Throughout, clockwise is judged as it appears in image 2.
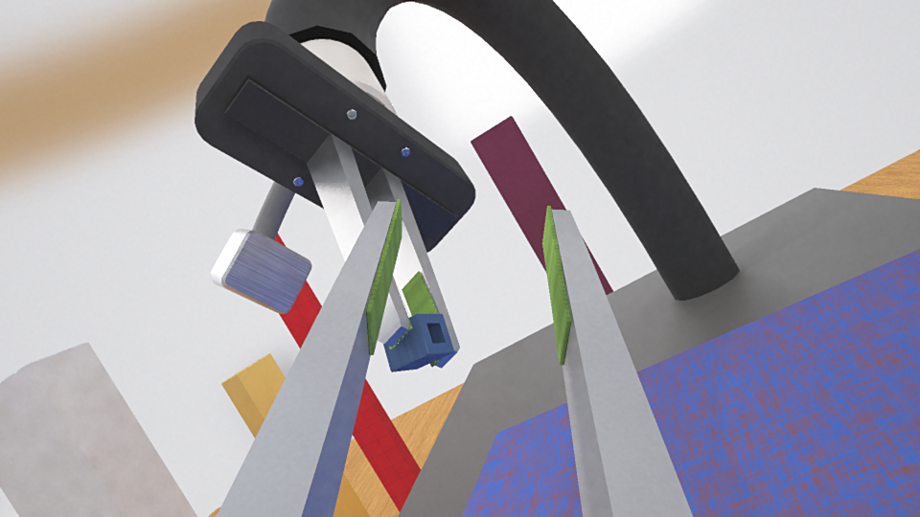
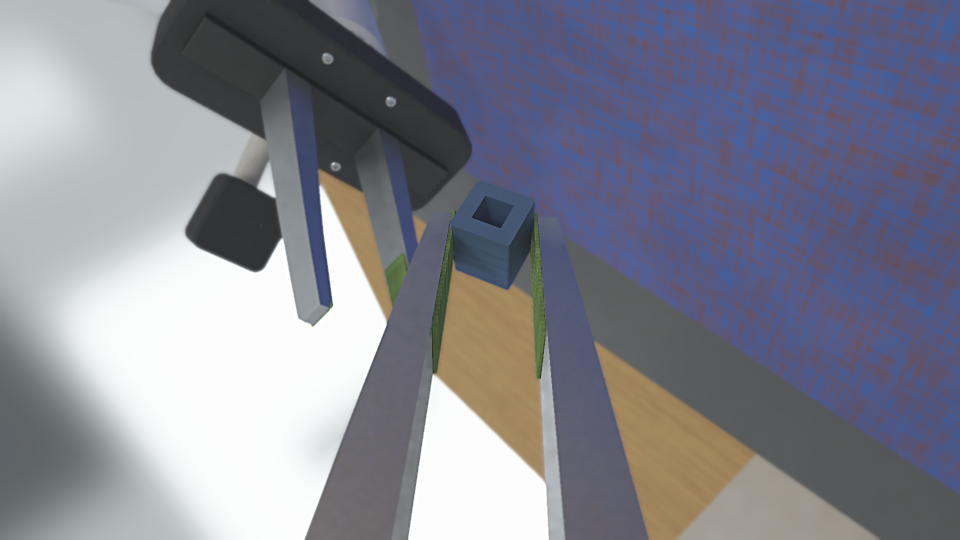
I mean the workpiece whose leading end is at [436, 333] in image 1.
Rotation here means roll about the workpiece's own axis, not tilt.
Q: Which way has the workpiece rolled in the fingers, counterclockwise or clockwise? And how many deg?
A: 23° clockwise
